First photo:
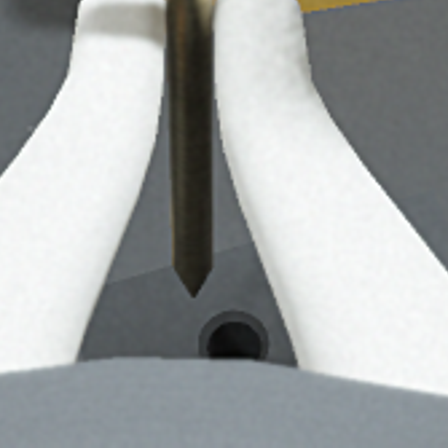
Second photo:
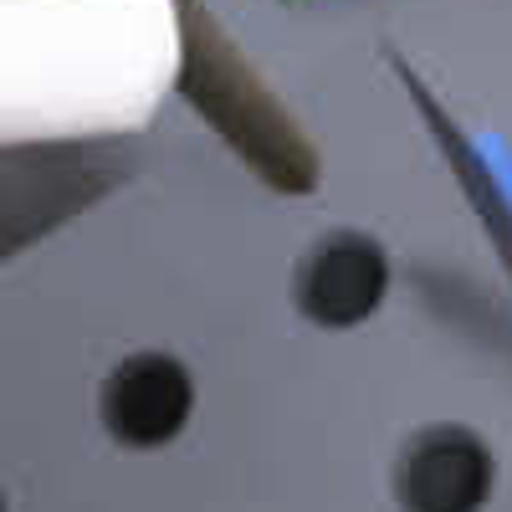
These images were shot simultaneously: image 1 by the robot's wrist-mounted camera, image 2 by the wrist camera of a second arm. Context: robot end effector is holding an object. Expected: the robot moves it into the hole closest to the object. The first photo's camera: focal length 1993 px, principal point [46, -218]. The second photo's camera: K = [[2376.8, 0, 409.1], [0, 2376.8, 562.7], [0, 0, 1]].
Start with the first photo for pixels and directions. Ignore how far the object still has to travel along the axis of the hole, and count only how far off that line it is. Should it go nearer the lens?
Yes
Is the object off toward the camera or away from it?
away
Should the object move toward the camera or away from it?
toward
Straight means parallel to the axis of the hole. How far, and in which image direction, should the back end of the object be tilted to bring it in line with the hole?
8° to the left
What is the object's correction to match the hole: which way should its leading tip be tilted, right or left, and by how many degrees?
Right, 8 degrees
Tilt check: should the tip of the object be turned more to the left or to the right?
right
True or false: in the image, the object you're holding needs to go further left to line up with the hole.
False
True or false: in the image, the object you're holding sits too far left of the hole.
True
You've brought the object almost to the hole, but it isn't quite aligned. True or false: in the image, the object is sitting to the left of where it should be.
True
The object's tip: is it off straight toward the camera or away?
Toward, by 5°.
